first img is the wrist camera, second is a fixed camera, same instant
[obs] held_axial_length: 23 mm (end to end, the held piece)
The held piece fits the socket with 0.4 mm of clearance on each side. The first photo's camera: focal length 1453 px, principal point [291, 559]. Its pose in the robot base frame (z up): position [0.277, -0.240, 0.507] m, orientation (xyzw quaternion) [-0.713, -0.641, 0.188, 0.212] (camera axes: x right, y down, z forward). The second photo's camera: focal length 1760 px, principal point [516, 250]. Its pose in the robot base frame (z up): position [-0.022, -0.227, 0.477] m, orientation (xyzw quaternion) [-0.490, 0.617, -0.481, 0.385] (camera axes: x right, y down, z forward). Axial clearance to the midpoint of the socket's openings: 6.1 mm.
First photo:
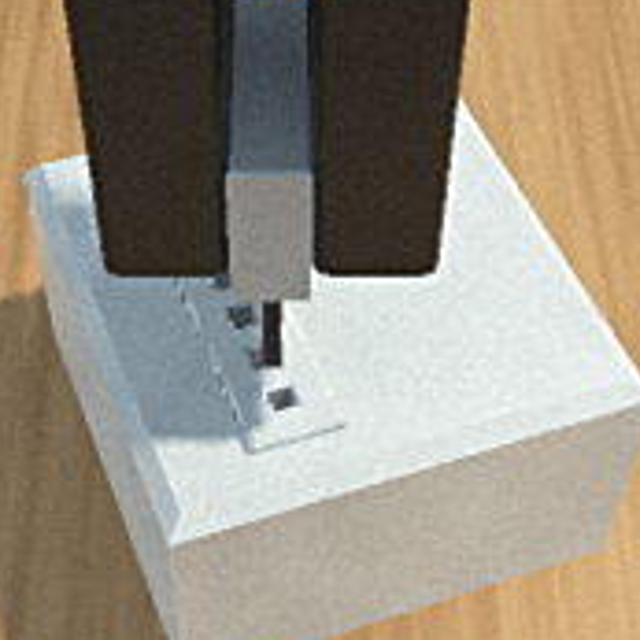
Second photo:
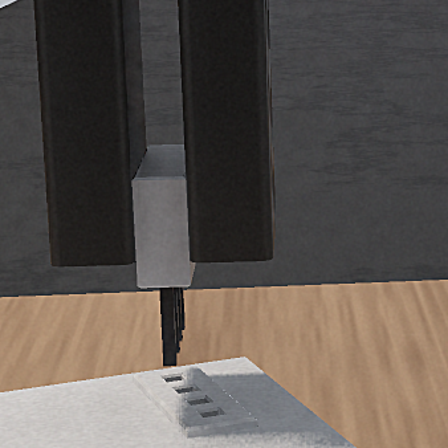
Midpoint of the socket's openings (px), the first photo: [252, 335]
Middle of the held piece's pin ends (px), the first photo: [273, 294]
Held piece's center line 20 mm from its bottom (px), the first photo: [270, 109]
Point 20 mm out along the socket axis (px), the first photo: [248, 164]
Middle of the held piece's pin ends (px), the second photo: [174, 345]
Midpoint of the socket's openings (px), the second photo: [192, 394]
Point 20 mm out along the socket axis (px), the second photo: [184, 237]
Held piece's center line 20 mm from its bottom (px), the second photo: [166, 186]
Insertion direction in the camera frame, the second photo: [0.00, 0.97, 0.24]
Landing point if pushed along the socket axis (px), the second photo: [177, 393]
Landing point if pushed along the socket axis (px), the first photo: [274, 341]
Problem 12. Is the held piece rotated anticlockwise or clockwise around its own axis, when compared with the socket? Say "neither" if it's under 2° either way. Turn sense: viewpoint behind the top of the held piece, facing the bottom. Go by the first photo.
Clockwise
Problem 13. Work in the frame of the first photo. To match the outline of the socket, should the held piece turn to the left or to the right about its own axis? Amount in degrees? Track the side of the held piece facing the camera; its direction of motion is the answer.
Right, 20°
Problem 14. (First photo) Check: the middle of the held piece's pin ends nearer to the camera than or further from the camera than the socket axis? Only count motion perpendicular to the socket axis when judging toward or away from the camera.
Nearer
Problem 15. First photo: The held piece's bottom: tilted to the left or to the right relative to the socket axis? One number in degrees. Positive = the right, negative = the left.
0
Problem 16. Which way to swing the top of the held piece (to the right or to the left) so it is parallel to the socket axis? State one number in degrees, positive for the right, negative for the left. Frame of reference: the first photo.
0
